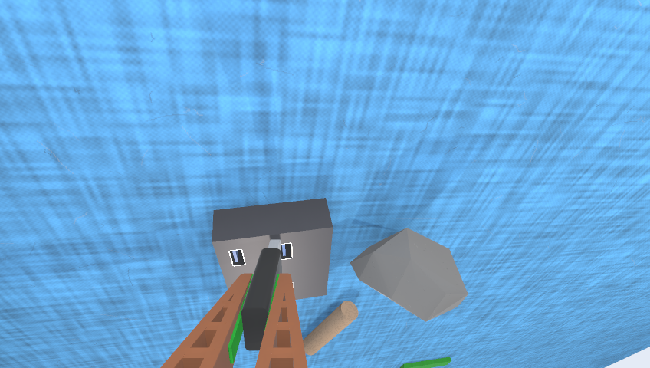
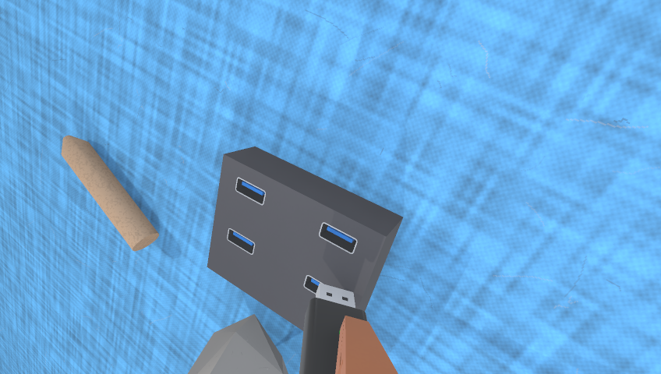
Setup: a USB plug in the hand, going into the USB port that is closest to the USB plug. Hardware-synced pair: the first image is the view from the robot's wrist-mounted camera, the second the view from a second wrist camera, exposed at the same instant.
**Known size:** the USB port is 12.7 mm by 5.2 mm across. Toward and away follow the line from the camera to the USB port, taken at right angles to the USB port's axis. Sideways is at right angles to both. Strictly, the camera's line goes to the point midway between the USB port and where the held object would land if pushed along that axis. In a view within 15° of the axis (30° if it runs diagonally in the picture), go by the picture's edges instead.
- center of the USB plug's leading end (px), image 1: (275, 251)
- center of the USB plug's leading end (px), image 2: (334, 293)
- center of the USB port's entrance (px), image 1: (286, 251)

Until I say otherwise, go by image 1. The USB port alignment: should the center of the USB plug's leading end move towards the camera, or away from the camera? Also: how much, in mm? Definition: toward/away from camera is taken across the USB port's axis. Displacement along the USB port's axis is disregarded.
away, 6 mm

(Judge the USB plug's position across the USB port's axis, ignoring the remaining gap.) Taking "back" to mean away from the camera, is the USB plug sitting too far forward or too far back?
too far forward

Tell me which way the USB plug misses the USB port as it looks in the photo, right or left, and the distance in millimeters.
Left, 5 millimeters
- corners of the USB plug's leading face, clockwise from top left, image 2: (319, 282), (353, 292), (349, 303), (315, 294)
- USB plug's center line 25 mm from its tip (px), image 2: (336, 343)

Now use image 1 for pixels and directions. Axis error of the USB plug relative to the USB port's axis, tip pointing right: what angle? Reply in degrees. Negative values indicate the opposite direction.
+10

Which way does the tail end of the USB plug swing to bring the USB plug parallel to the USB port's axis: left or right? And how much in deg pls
right, 10°
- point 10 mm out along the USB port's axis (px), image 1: (288, 270)
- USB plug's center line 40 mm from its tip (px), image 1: (260, 312)
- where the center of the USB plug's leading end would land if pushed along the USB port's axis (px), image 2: (338, 288)
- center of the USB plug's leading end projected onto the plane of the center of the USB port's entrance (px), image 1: (275, 245)

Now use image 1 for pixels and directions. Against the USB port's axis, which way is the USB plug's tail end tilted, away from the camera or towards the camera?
towards

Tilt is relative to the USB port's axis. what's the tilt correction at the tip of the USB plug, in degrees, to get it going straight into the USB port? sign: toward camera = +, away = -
+27°
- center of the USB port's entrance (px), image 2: (320, 289)
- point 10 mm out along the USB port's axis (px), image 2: (305, 305)
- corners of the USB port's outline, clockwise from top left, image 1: (279, 244), (291, 243), (291, 257), (281, 259)

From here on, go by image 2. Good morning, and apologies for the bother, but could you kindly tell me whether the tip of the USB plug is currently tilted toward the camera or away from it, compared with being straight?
Away

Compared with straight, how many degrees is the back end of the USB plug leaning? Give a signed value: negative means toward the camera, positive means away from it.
-20°

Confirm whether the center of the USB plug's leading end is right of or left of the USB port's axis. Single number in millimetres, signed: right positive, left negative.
+4

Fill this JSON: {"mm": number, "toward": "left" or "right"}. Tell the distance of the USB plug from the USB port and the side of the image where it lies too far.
{"mm": 4, "toward": "right"}
